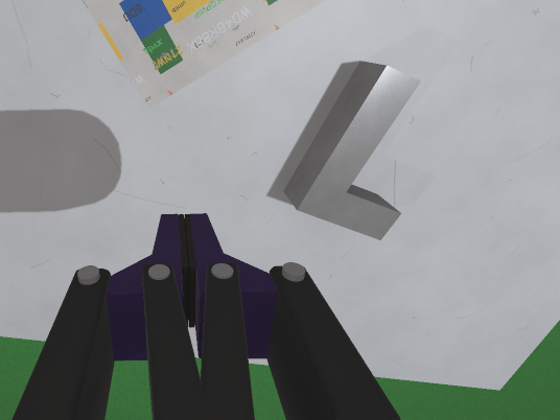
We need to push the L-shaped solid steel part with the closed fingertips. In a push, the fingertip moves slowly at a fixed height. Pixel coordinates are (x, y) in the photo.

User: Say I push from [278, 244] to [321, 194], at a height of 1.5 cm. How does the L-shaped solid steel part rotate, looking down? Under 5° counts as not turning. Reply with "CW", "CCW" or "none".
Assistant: none
